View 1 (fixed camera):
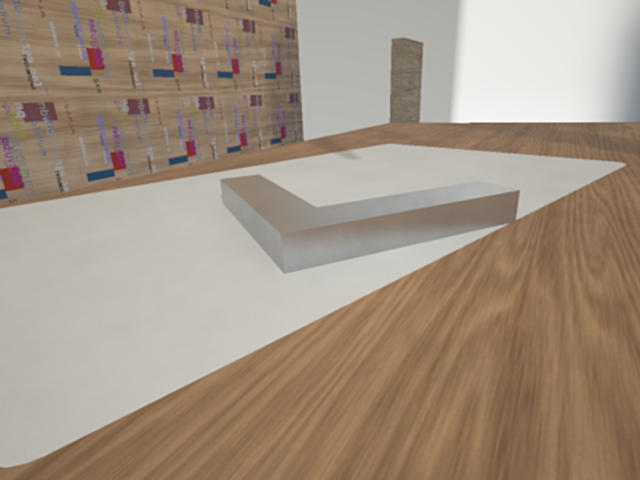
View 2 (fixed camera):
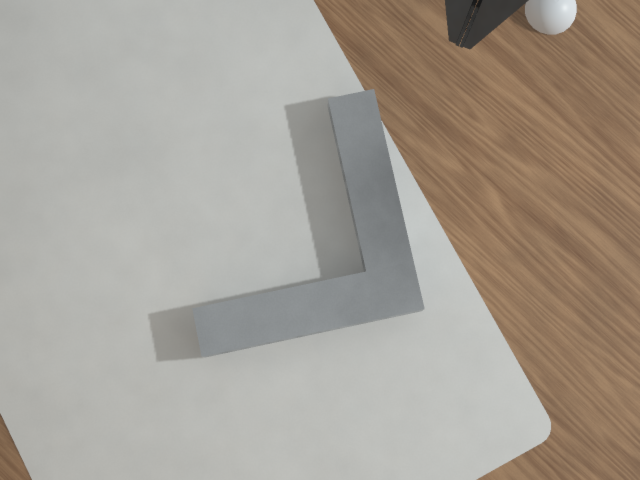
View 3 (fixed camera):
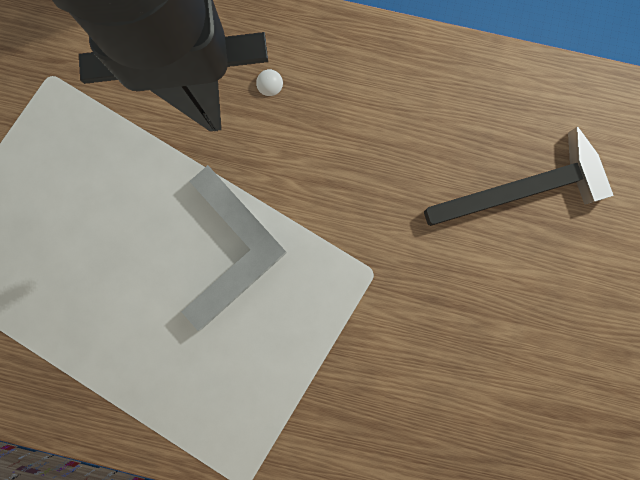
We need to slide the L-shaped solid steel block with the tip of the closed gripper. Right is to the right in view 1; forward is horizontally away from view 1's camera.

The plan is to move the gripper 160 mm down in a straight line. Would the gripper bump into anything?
Yes
